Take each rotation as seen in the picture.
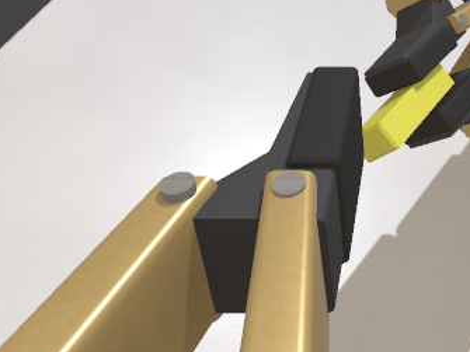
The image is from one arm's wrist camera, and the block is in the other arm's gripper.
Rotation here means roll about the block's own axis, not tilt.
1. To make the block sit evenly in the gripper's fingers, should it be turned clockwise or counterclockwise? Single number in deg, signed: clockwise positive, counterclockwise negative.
7
